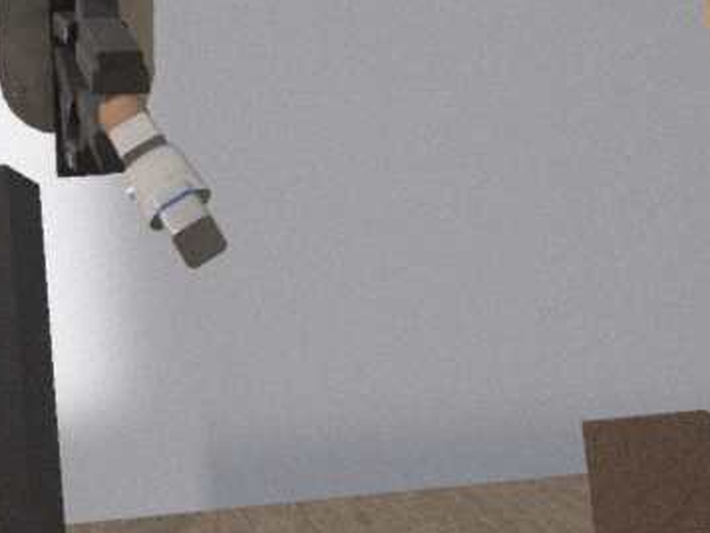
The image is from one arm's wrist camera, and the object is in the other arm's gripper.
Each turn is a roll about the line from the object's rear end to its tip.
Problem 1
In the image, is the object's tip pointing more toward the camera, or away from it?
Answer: Toward
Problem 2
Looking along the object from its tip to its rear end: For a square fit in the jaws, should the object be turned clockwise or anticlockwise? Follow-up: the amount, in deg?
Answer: Clockwise, 29°
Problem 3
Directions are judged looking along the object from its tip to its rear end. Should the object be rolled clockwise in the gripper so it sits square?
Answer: Yes
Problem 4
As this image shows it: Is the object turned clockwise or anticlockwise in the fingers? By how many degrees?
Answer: Anticlockwise, 29°
